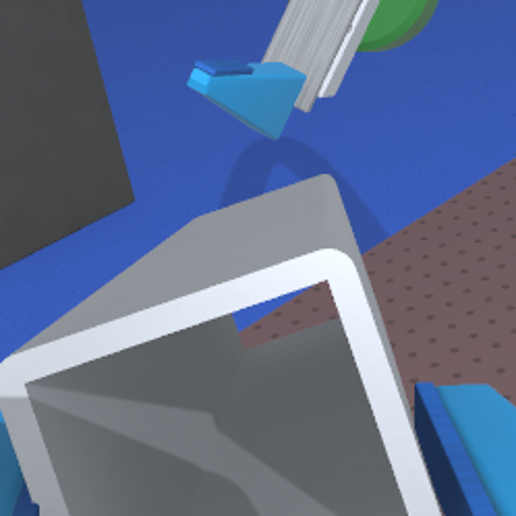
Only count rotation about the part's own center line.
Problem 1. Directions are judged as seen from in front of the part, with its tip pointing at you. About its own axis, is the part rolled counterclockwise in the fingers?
No
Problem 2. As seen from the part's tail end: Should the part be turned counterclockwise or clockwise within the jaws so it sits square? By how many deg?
Clockwise, 17.0°
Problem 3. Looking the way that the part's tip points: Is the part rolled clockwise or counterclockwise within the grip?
Counterclockwise
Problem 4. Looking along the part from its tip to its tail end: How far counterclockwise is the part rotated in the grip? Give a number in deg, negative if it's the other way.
-17.0
